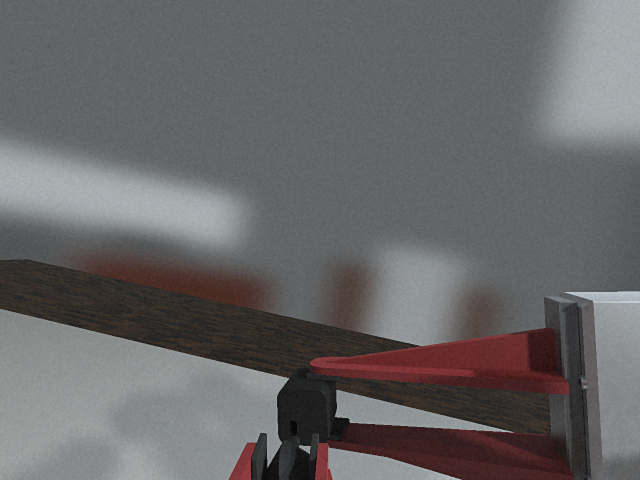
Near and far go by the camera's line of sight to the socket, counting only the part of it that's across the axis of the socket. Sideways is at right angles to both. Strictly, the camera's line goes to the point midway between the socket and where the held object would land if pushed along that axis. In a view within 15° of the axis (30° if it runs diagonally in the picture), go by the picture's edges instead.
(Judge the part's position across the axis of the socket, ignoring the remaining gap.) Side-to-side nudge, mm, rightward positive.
-3 mm
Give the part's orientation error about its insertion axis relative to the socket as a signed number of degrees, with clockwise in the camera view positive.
32°
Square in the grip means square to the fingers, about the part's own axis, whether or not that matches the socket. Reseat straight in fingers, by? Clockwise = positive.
-31°
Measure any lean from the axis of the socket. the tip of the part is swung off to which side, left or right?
left
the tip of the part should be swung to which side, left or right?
right
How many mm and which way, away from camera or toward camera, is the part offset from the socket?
2 mm toward the camera.
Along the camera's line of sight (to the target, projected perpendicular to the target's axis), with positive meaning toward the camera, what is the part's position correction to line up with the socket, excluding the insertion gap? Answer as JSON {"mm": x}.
{"mm": -2}
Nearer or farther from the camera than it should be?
nearer
